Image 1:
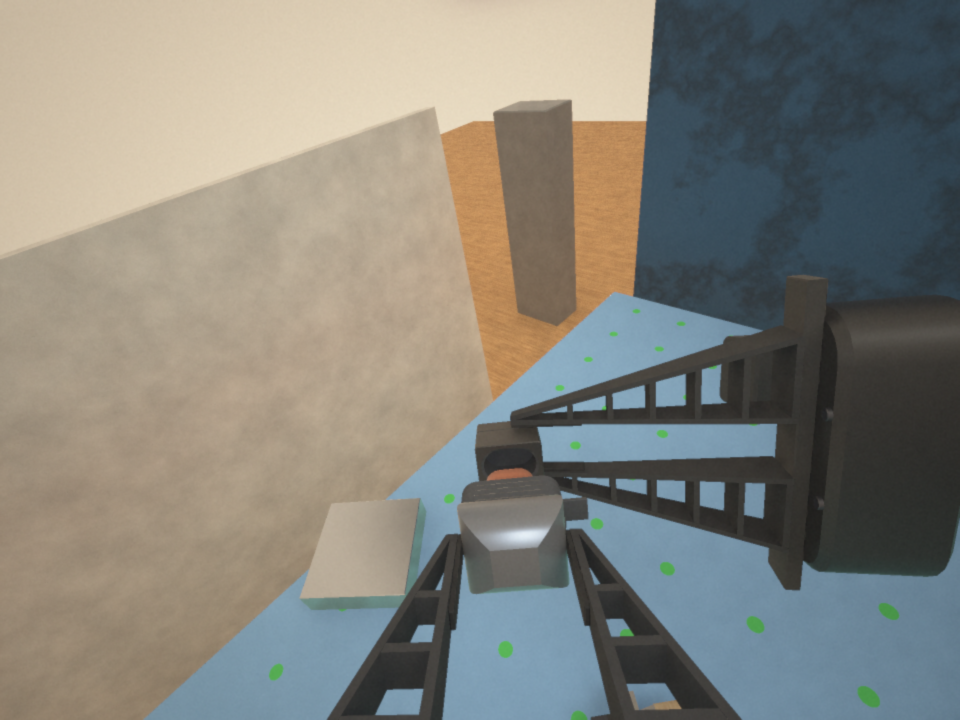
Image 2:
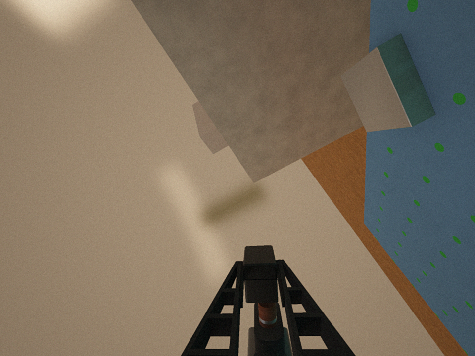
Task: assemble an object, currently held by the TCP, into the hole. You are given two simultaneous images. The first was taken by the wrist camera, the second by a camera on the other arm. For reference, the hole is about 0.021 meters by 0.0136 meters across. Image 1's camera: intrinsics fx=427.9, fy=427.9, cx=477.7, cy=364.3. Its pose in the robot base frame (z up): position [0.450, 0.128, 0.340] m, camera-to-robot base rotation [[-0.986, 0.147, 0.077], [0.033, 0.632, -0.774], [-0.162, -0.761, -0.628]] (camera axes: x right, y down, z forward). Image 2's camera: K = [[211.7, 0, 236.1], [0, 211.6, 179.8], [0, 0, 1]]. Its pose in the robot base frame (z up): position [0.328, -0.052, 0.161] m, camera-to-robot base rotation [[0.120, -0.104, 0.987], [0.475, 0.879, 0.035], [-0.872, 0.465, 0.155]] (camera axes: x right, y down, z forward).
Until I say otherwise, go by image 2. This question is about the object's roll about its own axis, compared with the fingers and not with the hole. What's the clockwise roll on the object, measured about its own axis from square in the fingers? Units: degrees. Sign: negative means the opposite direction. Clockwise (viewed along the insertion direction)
-3

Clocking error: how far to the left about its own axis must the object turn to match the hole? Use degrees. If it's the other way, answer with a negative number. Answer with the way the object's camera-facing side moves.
0

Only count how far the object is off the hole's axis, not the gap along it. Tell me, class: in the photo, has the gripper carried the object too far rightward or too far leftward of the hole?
It has carried it too far rightward.

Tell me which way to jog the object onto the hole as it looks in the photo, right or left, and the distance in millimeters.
Left, 3.0 millimeters

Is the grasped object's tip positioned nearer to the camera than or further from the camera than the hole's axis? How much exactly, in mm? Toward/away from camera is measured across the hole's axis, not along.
further, 0.6 mm
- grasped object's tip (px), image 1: (510, 481)
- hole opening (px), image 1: (510, 466)
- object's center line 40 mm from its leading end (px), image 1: (514, 552)
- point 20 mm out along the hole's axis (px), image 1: (512, 493)
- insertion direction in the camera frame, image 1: [0.04, -0.26, 0.96]
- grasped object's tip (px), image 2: (266, 298)
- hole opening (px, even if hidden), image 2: (261, 289)
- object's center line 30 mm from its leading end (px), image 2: (269, 340)
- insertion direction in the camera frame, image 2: [-0.07, -0.99, -0.10]
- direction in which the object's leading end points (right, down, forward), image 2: [-0.07, -0.99, -0.10]
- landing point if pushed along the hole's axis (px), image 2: (266, 288)
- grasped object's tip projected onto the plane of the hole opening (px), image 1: (509, 473)
